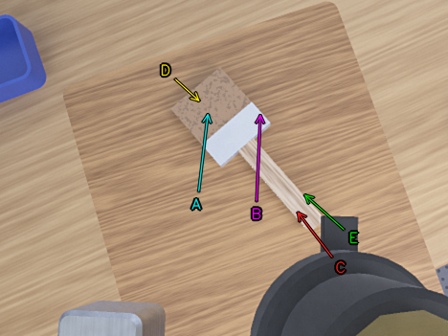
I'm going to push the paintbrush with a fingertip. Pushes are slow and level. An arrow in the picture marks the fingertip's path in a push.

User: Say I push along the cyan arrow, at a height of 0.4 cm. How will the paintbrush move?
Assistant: It slides, and turns clockwise by about 20° (seen from above).

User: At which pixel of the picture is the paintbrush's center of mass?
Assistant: (241, 140)

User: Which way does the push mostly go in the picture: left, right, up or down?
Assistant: up

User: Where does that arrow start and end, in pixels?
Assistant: From (198, 191) to (207, 114)
